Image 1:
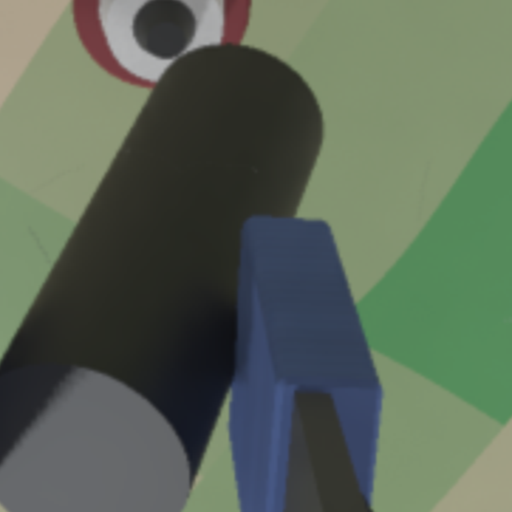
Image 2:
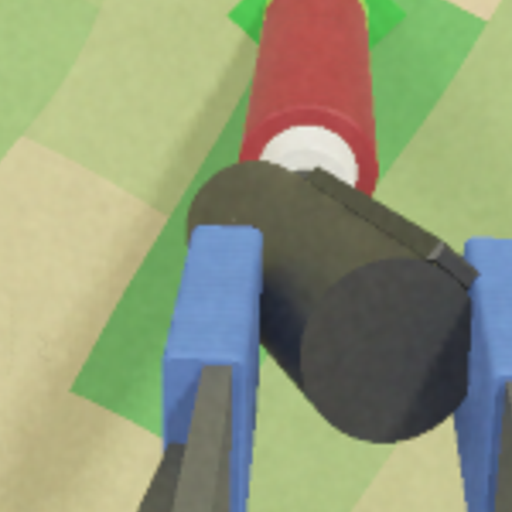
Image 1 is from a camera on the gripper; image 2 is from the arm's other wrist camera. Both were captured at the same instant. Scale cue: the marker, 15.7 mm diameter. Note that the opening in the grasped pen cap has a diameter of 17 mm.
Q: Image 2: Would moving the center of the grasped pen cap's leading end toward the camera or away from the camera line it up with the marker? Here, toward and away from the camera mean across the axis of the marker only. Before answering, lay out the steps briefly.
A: Image 2: leading end at (252, 227), marker at (305, 205)
Image 1: leading end at (236, 119), marker at (166, 41)
Let g be the gap along the axis, d the offset away from image 2's camera, and s the offset to the right in image 2
s ≈ -7.4 mm
In image 2 it looks 3.5 mm out along the axis: 0.38 g + 0.92 d + 0.04 s = 3.5
In image 1 it looks 9.6 mm out along the axis: 0.31 g - 0.92 d - 0.23 s = 9.6
Solving: g = 16.9 mm, d = -2.9 mm
Answer: Away
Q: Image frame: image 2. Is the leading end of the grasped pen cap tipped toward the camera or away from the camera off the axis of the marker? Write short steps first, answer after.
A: Leading end at (252, 227)
50 mm back along its center line: (368, 330)
If it were straight, that would be at (226, 415)
The difference has a component of 85.3 px toward the camera
At about 8.39 px/mm, that's 85.3 / 8.39 = 10.2 mm
Its rear end leans asin(10.2 / 50) = 12° that way, so its leading end points away from the camera
Answer: Away
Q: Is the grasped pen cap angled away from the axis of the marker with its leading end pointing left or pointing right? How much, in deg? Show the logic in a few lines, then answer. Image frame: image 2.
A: Leading end at (252, 227)
50 mm back along its center line: (368, 330)
If it were straight, that would be at (226, 415)
The difference has a component of 133.1 px right
At about 9.48 px/mm, that's 133.1 / 9.48 = 14.0 mm
Its rear end leans asin(14.0 / 50) = 16° that way, so its leading end points left
Answer: 16 deg left
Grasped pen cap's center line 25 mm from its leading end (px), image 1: (178, 244)
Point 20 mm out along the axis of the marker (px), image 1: (174, 98)
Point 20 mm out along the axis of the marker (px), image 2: (302, 261)
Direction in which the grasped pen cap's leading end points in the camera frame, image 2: [-0.21, -0.13, 0.97]
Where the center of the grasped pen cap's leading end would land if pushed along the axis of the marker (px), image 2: (258, 183)
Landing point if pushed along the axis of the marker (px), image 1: (225, 69)
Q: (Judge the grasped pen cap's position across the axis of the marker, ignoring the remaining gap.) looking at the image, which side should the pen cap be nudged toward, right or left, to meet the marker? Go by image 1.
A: left
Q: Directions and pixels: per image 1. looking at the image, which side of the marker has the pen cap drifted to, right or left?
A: right
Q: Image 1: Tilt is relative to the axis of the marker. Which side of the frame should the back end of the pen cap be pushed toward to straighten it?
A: Right
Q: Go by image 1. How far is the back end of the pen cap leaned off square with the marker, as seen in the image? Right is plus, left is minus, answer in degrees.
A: -19°
